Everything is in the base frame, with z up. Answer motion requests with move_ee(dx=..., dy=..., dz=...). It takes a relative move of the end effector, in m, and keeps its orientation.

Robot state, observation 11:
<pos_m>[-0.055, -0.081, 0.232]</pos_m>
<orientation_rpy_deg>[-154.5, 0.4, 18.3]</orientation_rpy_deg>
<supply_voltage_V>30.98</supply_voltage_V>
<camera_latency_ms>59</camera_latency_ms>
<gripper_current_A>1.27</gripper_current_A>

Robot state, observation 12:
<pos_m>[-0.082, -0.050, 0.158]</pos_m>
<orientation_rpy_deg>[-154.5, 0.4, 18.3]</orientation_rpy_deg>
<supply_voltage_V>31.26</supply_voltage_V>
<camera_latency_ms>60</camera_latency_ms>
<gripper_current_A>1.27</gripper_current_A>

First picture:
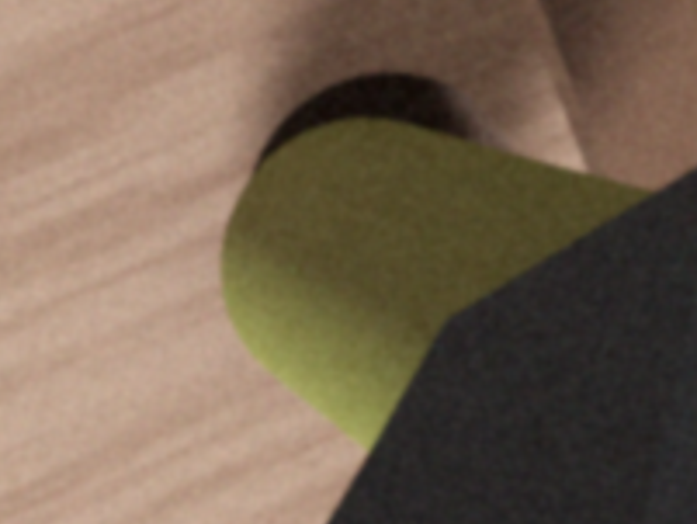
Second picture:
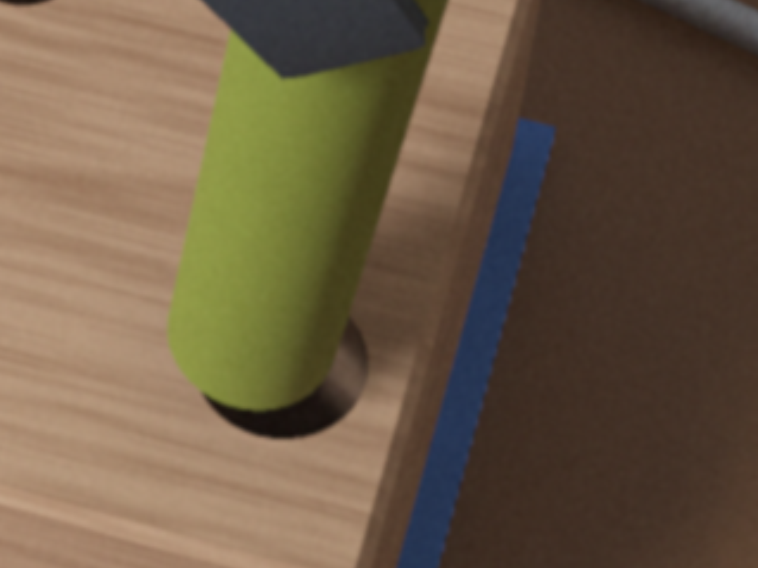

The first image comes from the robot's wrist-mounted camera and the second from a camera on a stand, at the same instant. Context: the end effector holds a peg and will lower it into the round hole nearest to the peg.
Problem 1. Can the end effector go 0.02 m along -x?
move_ee(dx=-0.020, dy=0.000, dz=0.000)
